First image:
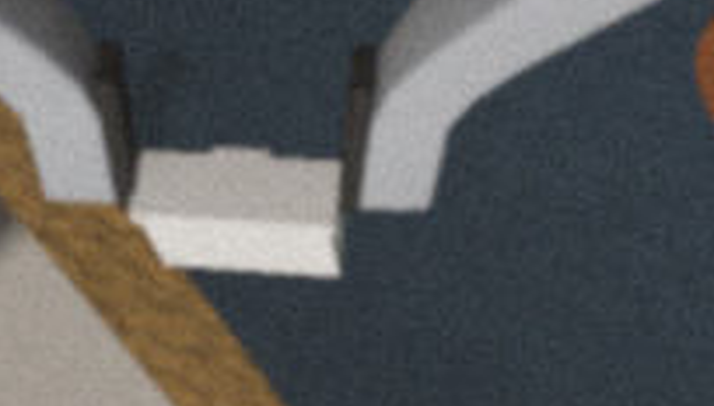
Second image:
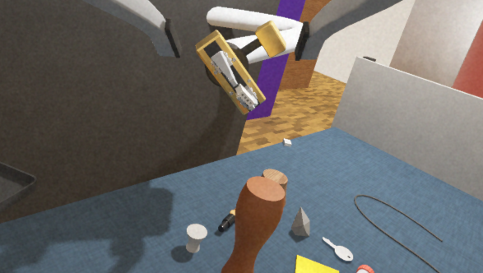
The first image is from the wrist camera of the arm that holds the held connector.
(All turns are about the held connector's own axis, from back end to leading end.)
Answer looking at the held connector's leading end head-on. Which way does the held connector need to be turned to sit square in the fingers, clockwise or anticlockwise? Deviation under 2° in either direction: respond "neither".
Clockwise

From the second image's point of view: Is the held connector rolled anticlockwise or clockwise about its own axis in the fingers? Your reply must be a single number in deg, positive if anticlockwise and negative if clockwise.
6

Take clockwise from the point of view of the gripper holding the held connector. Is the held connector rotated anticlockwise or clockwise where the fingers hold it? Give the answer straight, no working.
Clockwise

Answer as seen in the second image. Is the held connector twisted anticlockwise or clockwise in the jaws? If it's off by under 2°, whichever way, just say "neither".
Anticlockwise
